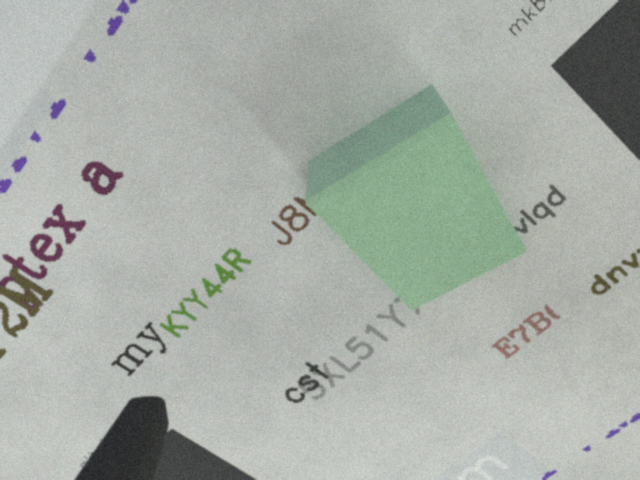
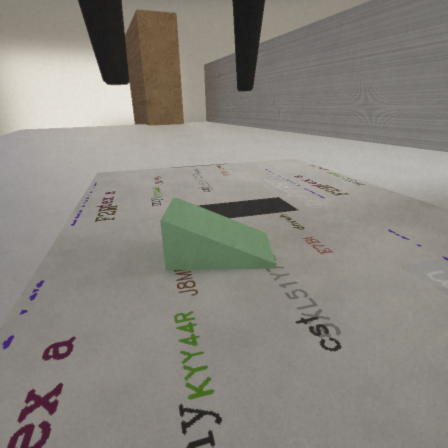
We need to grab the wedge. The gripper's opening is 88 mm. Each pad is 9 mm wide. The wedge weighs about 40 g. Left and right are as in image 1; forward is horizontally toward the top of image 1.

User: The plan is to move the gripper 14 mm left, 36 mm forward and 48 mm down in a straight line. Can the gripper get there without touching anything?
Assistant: Yes.
